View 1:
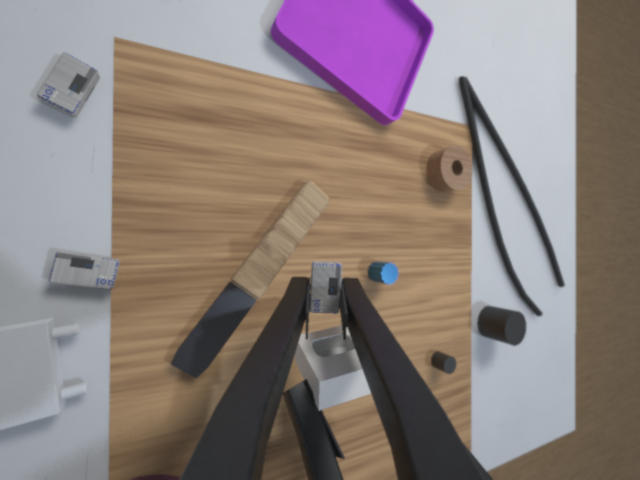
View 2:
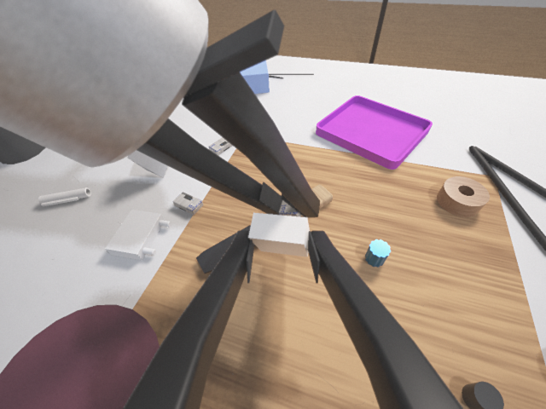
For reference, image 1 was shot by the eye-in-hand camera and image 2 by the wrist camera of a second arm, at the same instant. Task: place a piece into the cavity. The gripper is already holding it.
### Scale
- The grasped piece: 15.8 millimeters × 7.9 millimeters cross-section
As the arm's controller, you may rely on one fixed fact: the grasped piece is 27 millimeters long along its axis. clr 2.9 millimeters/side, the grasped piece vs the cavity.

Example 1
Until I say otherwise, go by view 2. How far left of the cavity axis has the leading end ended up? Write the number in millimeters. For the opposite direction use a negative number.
-2.2

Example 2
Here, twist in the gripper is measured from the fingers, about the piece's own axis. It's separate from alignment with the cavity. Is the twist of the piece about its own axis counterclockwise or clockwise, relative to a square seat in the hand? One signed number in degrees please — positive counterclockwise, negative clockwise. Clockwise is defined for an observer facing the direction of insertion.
0

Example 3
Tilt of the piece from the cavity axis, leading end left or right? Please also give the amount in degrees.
7° left

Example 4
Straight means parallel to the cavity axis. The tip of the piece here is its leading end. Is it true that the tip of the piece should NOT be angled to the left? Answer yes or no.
yes

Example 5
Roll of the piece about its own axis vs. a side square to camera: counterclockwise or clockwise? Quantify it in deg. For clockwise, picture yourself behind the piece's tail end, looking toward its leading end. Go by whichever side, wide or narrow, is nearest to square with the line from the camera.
35° clockwise

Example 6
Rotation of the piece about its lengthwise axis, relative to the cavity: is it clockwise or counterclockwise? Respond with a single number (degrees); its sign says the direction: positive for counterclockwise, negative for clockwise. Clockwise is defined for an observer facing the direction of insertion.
-22

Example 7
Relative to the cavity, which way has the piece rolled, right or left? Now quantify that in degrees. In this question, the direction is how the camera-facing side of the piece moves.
22° left

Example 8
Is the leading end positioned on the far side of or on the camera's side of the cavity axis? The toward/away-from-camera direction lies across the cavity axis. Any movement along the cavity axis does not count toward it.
far side

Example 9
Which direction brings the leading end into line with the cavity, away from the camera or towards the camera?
towards

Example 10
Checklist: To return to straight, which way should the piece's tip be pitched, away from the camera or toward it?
The tip should be pitched 7° away from the camera.

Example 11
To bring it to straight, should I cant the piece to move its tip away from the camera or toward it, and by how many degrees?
Tip away from the camera, 7°

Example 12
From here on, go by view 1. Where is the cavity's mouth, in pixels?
(333, 344)

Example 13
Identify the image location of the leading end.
(324, 311)

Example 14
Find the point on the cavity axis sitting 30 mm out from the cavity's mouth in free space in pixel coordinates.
(335, 292)

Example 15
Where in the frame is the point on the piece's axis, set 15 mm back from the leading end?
(325, 284)

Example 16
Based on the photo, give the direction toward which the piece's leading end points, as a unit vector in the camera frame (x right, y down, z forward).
[-0.05, 0.99, 0.14]

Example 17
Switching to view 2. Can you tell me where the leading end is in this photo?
(289, 216)

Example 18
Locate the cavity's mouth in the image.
(284, 226)

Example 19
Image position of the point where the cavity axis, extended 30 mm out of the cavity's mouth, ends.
(290, 186)

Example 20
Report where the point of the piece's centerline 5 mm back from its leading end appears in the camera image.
(290, 210)

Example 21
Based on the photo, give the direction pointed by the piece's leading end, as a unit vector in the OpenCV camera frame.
[-0.28, 0.84, -0.47]

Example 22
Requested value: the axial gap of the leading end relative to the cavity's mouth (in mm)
12.1

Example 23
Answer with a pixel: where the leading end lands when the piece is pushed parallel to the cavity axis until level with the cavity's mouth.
(286, 231)

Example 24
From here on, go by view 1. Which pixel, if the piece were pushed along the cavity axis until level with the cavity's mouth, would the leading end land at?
(323, 330)
